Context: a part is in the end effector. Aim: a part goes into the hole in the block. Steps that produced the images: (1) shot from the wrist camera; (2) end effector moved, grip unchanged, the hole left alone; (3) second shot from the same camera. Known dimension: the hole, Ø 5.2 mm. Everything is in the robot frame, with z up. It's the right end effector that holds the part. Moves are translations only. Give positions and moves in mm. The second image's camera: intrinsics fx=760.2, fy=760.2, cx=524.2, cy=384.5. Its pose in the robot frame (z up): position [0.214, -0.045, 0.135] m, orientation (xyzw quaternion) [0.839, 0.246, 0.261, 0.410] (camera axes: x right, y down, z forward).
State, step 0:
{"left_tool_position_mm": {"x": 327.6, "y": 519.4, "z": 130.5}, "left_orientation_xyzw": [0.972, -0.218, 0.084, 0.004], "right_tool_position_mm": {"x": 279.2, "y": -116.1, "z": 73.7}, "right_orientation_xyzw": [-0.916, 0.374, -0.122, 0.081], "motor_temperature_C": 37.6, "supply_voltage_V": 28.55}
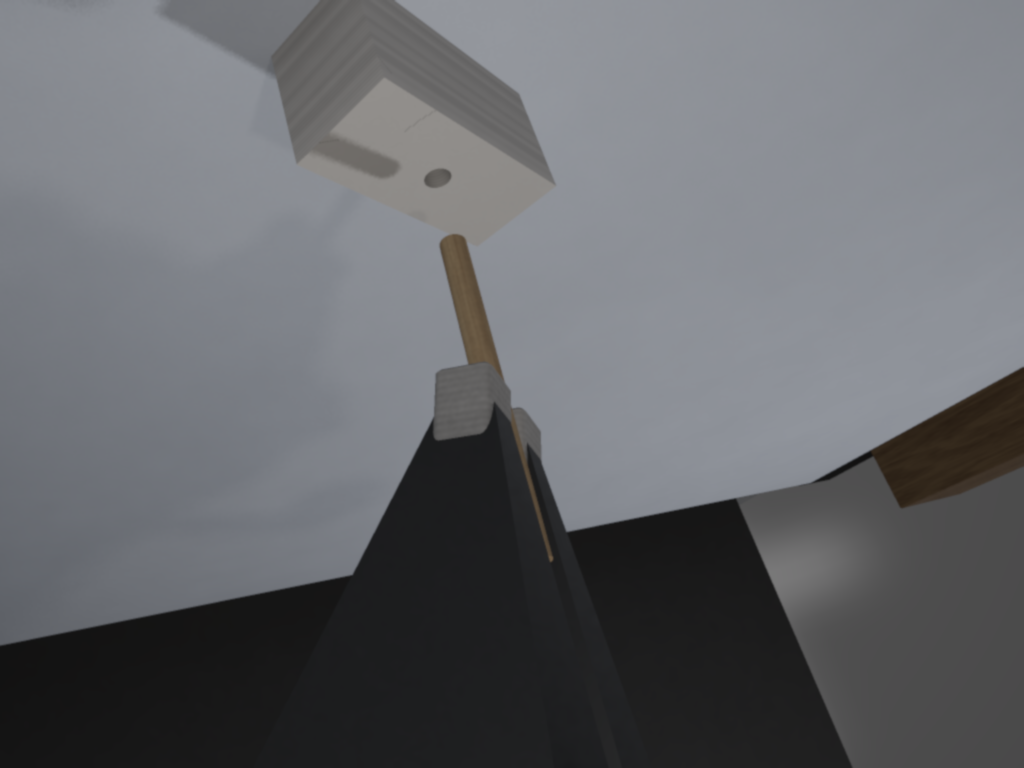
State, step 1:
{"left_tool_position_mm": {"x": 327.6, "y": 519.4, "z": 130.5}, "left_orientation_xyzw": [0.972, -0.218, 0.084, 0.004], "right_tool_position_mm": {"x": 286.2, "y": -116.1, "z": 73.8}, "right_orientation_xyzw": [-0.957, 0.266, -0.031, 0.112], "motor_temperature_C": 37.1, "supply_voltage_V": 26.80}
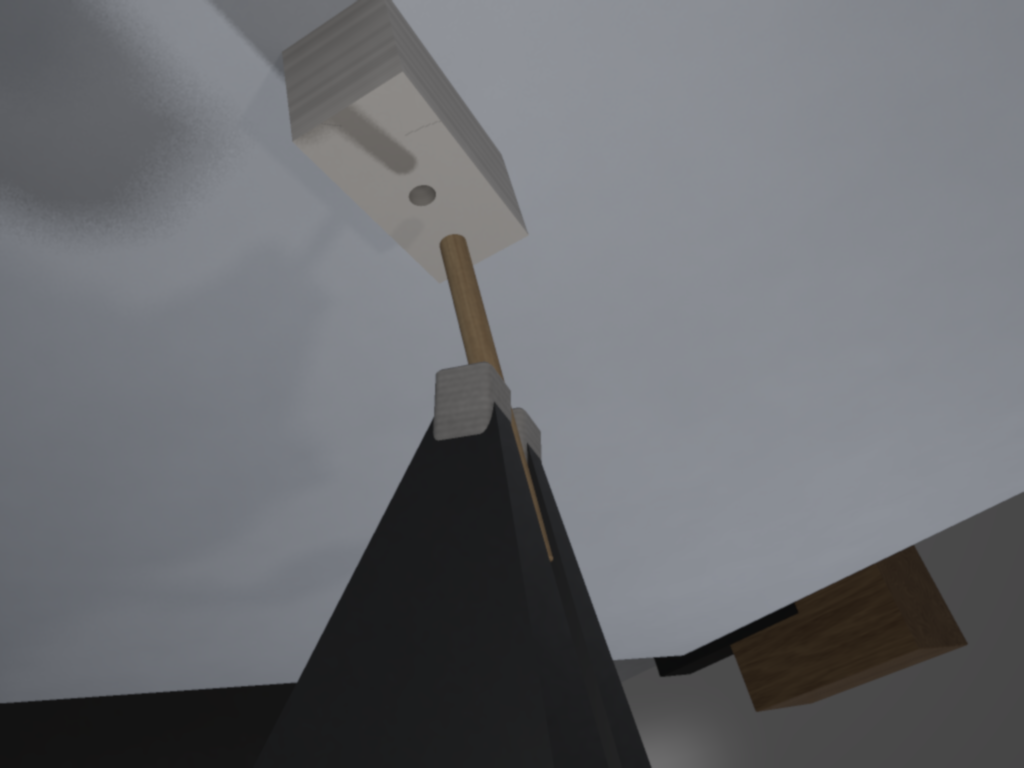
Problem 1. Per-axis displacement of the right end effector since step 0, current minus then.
{"x": 7.0, "y": 0.0, "z": 0.1}

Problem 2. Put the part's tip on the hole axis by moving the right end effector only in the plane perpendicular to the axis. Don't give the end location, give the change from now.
{"x": -2.4, "y": -2.2, "z": 0.0}
